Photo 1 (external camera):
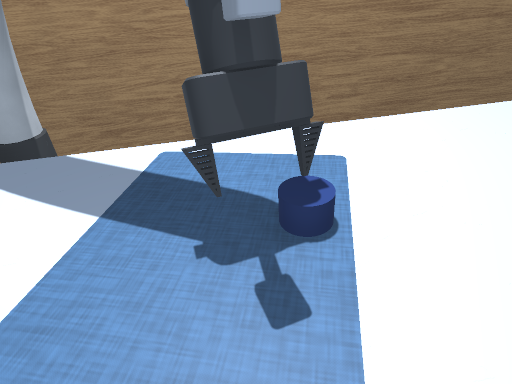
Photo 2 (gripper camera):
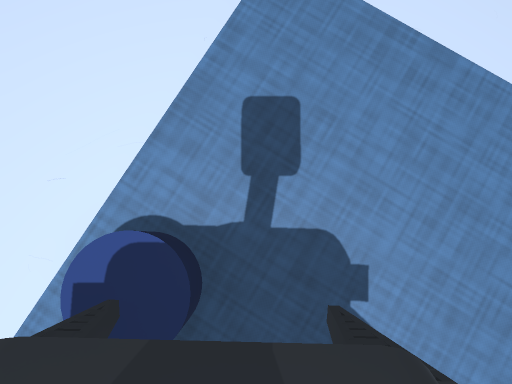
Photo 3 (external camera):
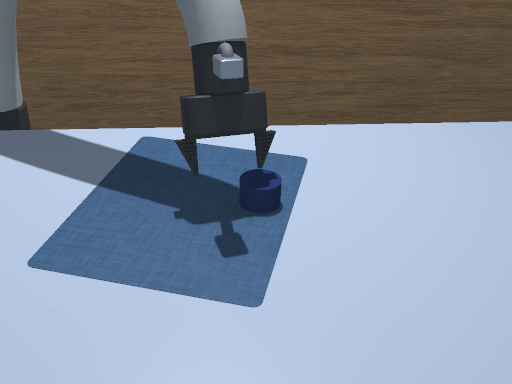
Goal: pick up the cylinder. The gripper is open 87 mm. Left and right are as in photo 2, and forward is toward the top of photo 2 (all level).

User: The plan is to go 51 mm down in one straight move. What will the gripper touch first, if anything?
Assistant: The cylinder
